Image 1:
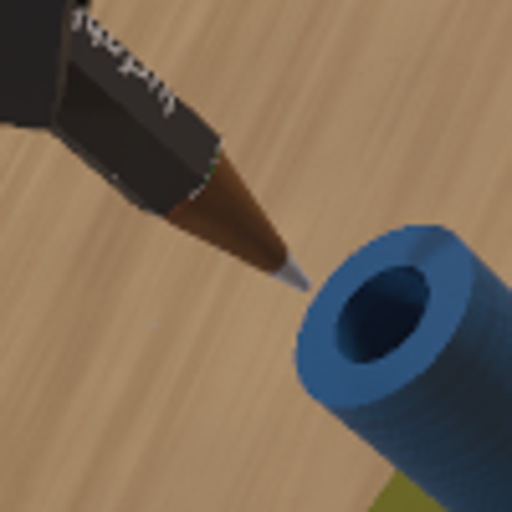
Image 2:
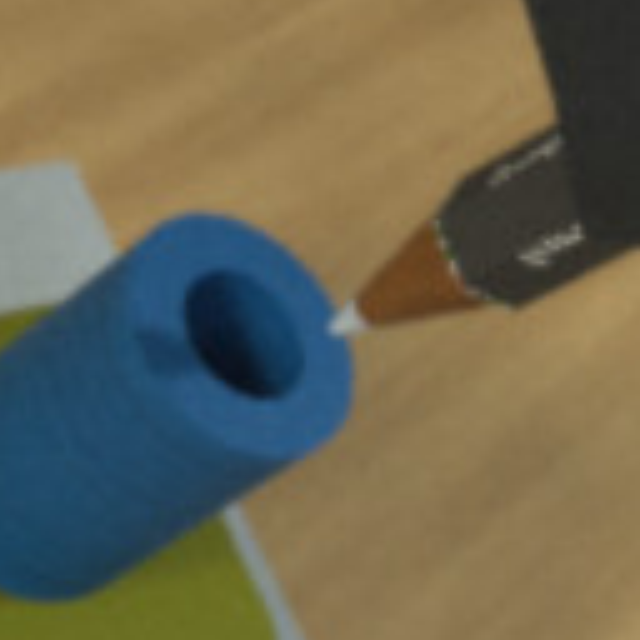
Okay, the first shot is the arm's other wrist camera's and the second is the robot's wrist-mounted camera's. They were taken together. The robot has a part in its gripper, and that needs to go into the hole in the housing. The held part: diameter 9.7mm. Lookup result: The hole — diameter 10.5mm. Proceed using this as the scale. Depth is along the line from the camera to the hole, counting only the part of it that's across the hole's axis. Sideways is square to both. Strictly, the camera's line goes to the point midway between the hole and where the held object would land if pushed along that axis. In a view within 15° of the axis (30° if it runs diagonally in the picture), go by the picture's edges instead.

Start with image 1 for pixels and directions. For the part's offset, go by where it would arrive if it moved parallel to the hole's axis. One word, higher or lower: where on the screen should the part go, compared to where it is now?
higher
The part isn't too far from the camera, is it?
Yes, it is.
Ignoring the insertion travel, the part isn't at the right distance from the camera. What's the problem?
It's too far from the camera.
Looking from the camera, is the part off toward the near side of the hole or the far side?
Far side
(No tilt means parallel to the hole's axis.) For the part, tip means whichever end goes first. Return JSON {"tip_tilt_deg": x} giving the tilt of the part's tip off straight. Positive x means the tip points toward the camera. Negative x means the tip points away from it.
{"tip_tilt_deg": 5}
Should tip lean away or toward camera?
away
